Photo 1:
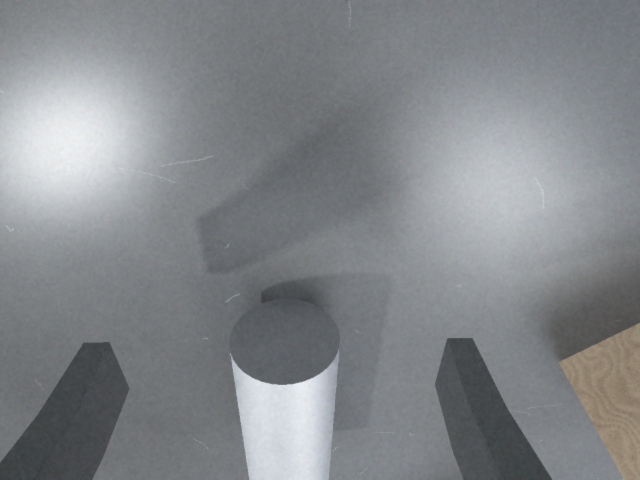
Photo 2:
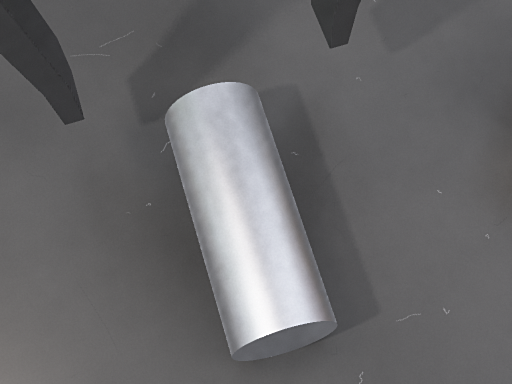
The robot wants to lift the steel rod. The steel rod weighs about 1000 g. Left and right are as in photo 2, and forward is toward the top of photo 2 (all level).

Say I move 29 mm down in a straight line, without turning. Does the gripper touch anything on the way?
No.
